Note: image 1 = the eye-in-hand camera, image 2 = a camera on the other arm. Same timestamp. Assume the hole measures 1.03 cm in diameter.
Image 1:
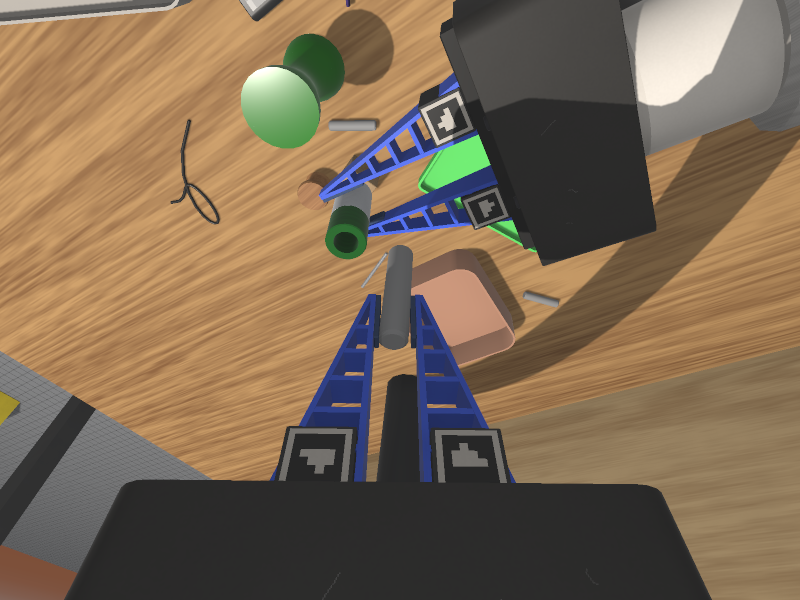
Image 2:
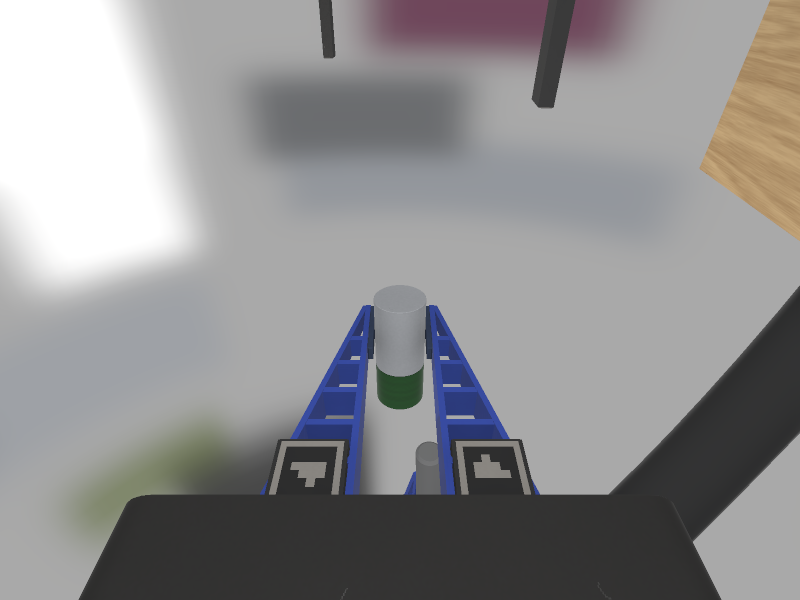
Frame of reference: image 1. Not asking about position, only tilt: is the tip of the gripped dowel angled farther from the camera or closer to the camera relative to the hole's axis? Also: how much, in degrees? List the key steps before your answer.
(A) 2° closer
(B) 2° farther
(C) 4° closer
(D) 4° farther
Tip at (400, 253)
30 mm back along its center line: (396, 305)
If it were straight, that would be at (400, 301)
The difference has a component of 4.4 px farther from the camera
At about 2.22 px/mm, that's 4.4 / 2.22 = 2.0 mm
Its tail end leans asin(2.0 / 30) = 4° that way, so its tip points closer to the camera
=> C
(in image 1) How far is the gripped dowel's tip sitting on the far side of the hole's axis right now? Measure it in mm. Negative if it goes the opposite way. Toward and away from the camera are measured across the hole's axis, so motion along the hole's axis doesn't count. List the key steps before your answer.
Image 1: tip at (400, 253), hole at (346, 242)
Image 2: tip at (429, 451), hole at (400, 393)
Let g be the gap along the axis, d the offset away from image 1's camera, and s the offset to the right in image 1
s ≈ 22.4 mm
In image 1 it looks 0.0 mm out along the axis: 0.54 g + 0.83 d - 0.09 s = 0.0
In image 2 it looks 19.8 mm out along the axis: 0.72 g - 0.39 d + 0.58 s = 19.8
Solving: g = 8.0 mm, d = -2.8 mm
=> -2.8
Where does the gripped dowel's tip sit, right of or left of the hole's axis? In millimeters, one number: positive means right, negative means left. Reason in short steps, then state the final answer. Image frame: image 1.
Tip at (400, 253), hole at (346, 242)
Gap along the axis ≈ 8.1 mm
Pushed straight in, it lands at (400, 242)
Its miss has a component of 54.7 px right
Scale that way ≈ 2.44 px/mm
Offset = 54.7 / 2.44 = 22.4 mm
=> 22.4
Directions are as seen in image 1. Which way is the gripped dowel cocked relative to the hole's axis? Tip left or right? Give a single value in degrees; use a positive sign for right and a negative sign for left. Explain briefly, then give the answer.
Tip at (400, 253)
30 mm back along its center line: (396, 305)
If it were straight, that would be at (400, 301)
The difference has a component of 4.0 px left
At about 2.89 px/mm, that's 4.0 / 2.89 = 1.4 mm
Its tail end leans asin(1.4 / 30) = 3° that way, so its tip points right
=> 3
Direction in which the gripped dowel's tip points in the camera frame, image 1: [0.05, -0.68, 0.73]
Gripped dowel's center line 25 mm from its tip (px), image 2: (428, 490)
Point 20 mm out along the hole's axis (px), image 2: (400, 429)
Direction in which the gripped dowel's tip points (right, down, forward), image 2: [-0.03, -0.80, -0.60]
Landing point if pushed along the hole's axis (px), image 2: (430, 435)
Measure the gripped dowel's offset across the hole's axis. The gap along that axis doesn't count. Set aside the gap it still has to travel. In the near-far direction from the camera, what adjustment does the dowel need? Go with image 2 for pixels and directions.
Move it farther from the camera.
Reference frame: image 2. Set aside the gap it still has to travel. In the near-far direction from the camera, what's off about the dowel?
It's too near the camera.
